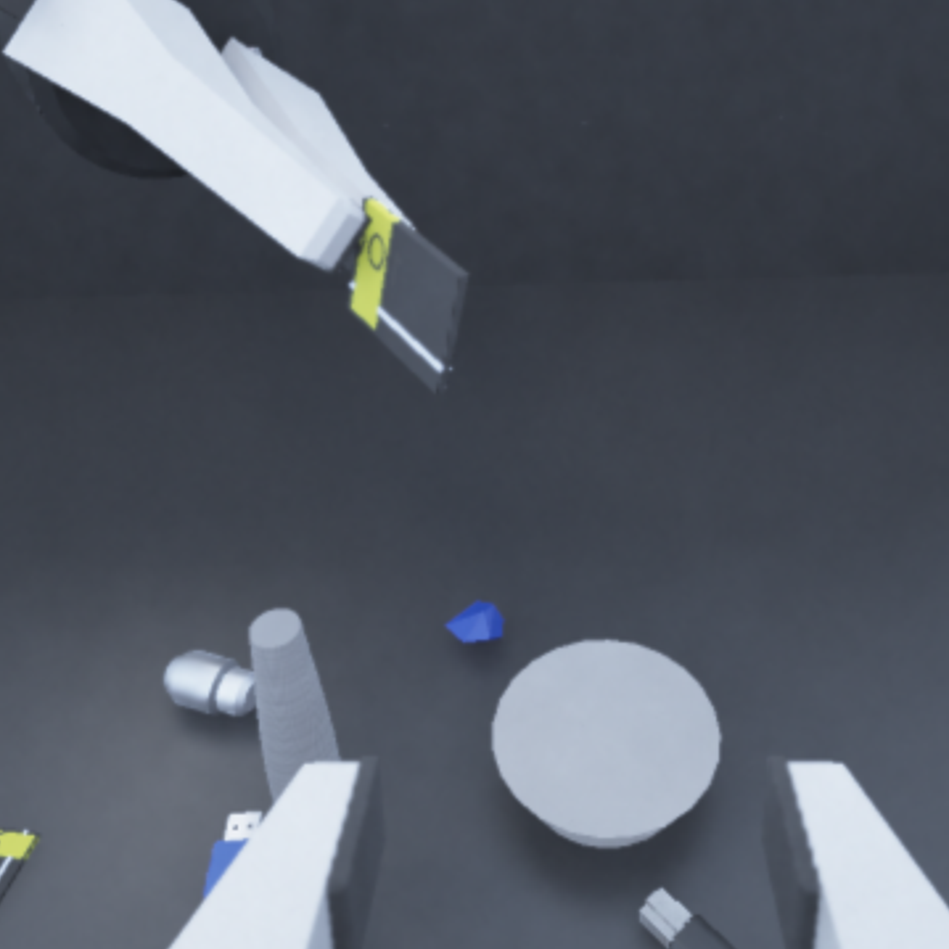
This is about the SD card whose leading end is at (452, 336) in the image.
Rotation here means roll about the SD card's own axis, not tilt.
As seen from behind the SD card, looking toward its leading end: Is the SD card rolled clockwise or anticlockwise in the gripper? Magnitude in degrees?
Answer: 30.2° clockwise
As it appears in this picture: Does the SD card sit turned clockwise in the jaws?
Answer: No
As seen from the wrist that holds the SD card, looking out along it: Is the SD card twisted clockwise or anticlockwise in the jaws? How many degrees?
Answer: 30.2° clockwise
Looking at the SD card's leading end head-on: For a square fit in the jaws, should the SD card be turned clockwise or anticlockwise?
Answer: Clockwise
